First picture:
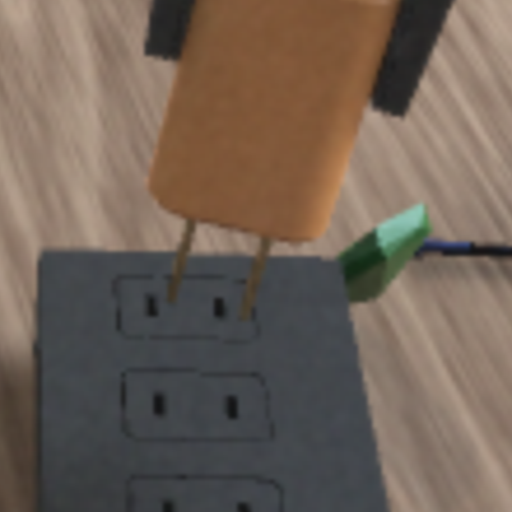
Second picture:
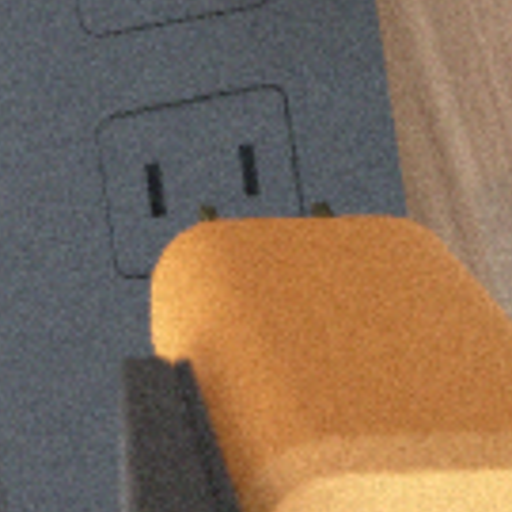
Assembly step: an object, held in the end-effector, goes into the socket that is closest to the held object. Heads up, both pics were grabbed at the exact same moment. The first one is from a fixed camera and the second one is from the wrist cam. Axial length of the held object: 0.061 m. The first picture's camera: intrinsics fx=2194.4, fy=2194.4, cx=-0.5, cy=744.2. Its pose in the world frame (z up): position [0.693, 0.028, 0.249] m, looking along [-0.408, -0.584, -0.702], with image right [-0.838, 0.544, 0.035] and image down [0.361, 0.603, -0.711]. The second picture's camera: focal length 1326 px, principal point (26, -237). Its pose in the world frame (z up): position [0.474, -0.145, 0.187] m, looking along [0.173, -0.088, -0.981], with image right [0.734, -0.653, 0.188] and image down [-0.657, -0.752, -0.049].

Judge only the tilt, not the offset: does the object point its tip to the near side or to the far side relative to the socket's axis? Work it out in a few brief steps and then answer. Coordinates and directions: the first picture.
If it were straight, the object would be seen about 57° from end-on
It's seen about 62° from end-on
Its rear end leans 62 - 57 = 5° to the far side, so its tip points to the near side
Final answer: near side
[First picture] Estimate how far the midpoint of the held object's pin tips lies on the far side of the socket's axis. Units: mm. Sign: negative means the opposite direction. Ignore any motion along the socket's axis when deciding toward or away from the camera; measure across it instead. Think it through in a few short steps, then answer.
The first picture: tip at (207, 304), socket at (195, 405)
The second picture: tip at (261, 229), socket at (202, 180)
Let g be the gap along the axis, d the offset away from the first picture's camera, and s the offset to the right in the first picture
s ≈ 0.0 mm
In the first picture it looks 17.0 mm out along the axis: 0.81 g + 0.58 d = 17.0
In the second picture it looks 0.1 mm across the axis (down is positive): 0.76 d + 0.65 s = 0.1
Solving: g = 20.9 mm, d = 0.1 mm
Final answer: +0.1
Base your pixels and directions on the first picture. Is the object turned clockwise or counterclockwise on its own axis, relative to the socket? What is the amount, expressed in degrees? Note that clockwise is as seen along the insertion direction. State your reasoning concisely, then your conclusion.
Across its tip, its midline runs from (166, 294) to (248, 314)
Matched to the socket, that would run from (166, 297) to (248, 311)
So it's rolled about 8° clockwise
Final answer: 8° clockwise
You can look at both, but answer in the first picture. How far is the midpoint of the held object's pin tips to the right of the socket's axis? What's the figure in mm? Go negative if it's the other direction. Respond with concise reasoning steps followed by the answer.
Tip at (207, 304), socket at (195, 405)
Gap along the axis ≈ 20.7 mm
Pushed straight in, it lands at (195, 405)
Its miss has a component of 0.2 px left
Scale that way ≈ 5.71 px/mm
Offset = 0.2 / 5.71 = 0.0 mm
Final answer: 0.0
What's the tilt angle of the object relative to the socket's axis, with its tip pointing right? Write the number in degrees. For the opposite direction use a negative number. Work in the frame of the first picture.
-8
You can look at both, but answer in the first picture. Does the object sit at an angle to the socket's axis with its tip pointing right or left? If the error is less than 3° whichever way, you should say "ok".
left
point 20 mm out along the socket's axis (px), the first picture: (207, 308)
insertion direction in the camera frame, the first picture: [-0.04, 0.71, 0.70]
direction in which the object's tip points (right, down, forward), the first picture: [-0.19, 0.74, 0.65]
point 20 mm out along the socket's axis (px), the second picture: (259, 225)
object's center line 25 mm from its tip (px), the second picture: (319, 330)
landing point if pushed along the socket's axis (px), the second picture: (203, 181)
